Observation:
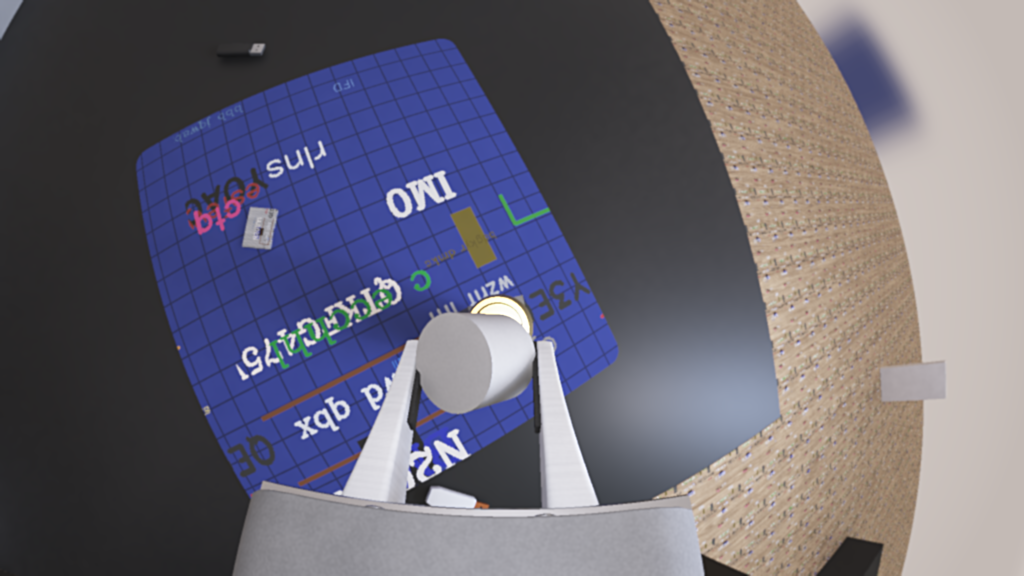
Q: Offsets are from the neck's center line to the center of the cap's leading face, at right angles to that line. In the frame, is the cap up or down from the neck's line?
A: It's down from the line in the frame.
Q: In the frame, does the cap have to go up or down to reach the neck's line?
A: It has to go up in the frame.
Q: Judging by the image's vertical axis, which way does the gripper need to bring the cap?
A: Up
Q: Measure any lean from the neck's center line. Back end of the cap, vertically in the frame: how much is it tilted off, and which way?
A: 2°, down
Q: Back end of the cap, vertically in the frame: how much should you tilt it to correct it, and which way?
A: 2°, up
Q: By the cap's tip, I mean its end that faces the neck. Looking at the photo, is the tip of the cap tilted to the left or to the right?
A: To the right.
